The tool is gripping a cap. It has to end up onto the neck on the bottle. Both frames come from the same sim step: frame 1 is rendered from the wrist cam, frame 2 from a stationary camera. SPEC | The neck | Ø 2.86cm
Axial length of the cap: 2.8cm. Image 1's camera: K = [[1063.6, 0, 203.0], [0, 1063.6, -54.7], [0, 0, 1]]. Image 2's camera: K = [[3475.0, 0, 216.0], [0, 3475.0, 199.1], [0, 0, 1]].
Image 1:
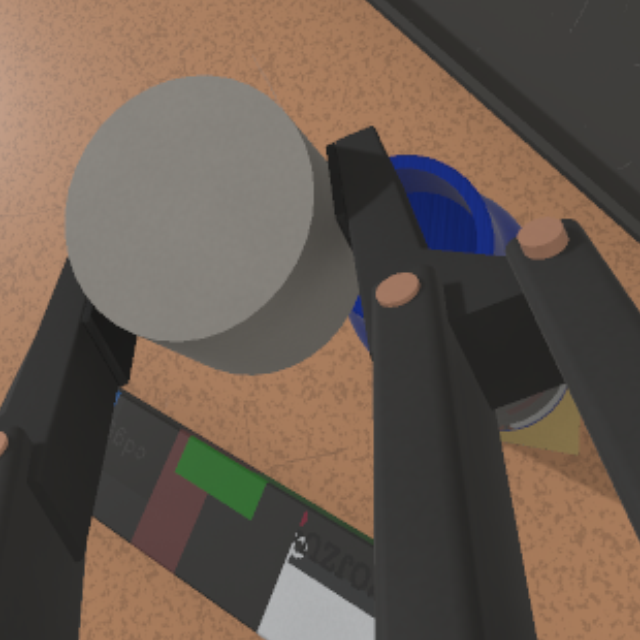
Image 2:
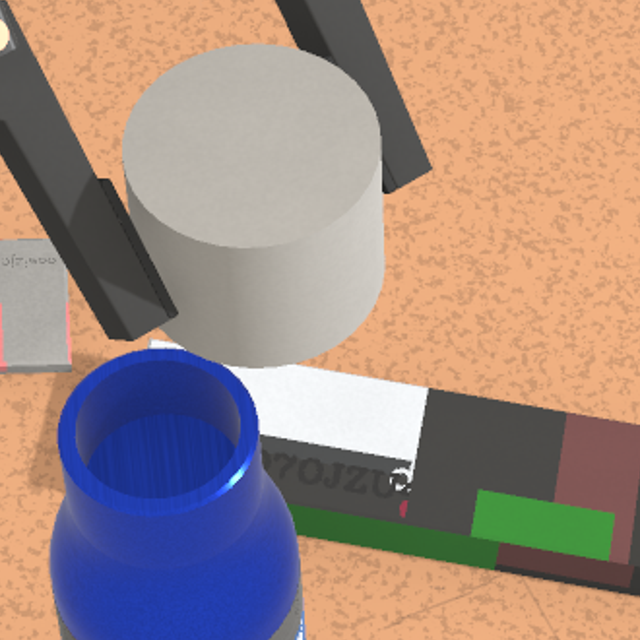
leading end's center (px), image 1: (253, 252)
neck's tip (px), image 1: (403, 238)
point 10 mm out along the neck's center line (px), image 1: (390, 222)
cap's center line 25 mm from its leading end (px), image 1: (192, 206)
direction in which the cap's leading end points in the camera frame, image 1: [0.36, 0.47, 0.81]
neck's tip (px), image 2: (157, 428)
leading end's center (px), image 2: (261, 267)
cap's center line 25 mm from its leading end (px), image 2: (252, 155)
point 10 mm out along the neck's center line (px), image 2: (152, 388)
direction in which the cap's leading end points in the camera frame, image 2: [0.06, 0.60, 0.79]
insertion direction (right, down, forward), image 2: [0.06, 0.60, 0.79]
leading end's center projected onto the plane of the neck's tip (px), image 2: (268, 359)
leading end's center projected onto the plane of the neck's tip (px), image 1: (296, 285)
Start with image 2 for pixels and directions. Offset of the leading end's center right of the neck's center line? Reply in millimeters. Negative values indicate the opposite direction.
16.6
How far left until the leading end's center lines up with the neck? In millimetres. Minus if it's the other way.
16.6
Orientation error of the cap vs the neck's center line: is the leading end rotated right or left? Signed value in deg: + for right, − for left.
0
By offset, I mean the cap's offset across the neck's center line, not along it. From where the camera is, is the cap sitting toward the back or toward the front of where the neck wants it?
back
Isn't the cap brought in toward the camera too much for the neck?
No
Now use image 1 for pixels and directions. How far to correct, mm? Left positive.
-18.4 mm
